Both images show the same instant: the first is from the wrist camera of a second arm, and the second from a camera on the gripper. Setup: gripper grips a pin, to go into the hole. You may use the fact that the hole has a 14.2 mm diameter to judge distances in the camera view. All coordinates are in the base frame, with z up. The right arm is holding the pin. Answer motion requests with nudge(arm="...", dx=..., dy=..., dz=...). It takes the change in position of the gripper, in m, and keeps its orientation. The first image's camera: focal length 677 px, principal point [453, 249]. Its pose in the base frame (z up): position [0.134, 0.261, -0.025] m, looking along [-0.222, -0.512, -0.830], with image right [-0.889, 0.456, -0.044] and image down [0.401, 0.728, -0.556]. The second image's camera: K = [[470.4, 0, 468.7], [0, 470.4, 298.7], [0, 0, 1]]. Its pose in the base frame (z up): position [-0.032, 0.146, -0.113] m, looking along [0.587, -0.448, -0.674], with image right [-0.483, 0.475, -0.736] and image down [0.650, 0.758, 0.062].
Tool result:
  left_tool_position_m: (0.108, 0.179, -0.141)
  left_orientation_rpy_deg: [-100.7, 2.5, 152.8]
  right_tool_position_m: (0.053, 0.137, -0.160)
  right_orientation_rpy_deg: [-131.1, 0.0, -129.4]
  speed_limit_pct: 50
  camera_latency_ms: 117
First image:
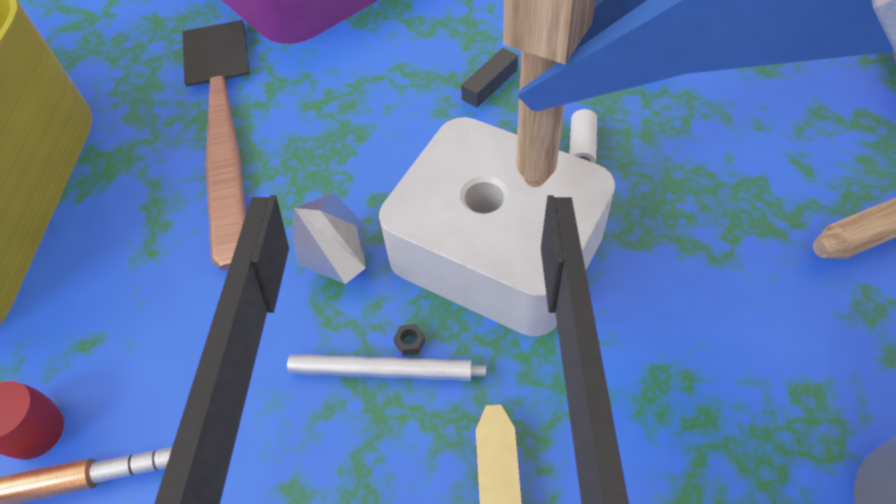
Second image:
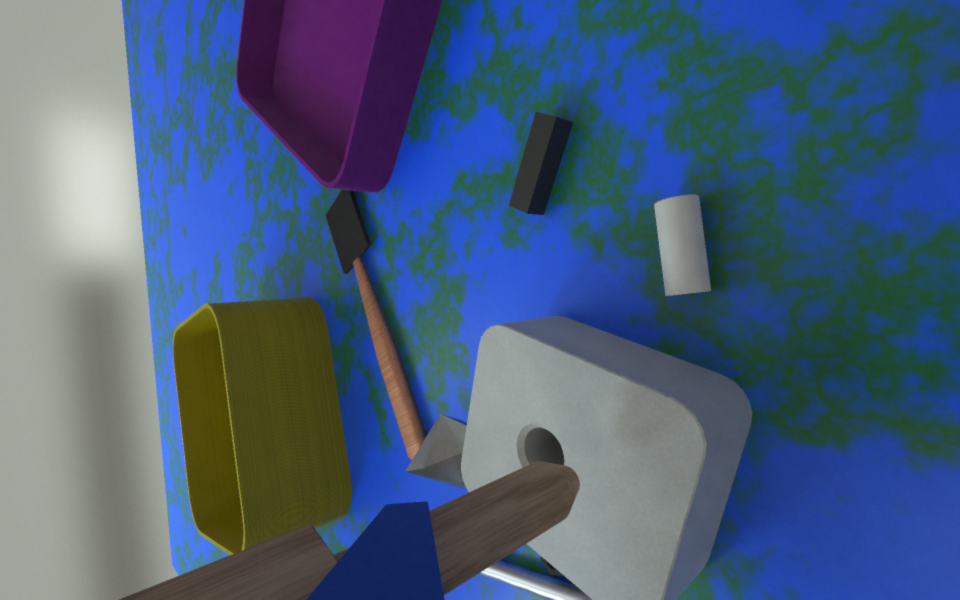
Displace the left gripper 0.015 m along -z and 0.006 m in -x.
nudge(arm="left", dx=-0.006, dy=0.000, dz=-0.015)

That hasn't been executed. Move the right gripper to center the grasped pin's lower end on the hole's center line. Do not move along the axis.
nudge(arm="right", dx=0.014, dy=-0.010, dz=0.000)
